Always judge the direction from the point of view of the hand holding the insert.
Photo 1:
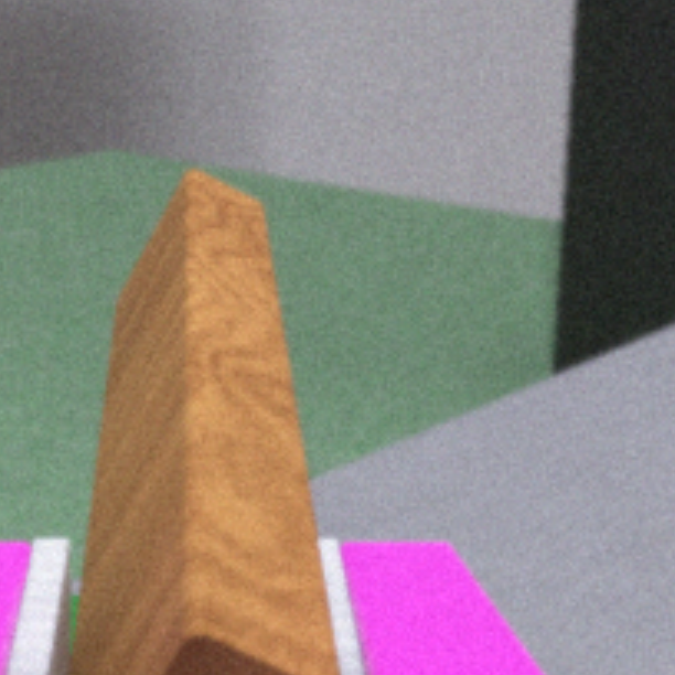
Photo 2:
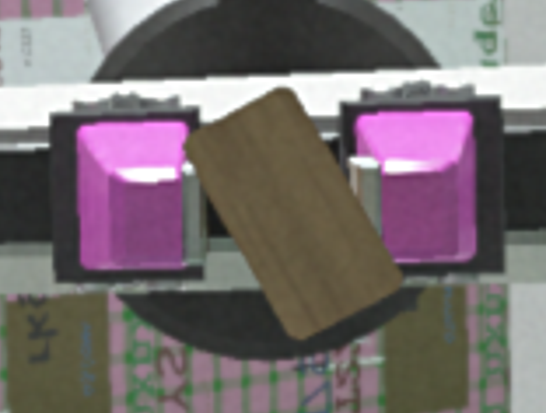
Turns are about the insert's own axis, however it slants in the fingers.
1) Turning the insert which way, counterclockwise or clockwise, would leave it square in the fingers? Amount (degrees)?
28 degrees counterclockwise
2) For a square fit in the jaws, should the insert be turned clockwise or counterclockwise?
Counterclockwise
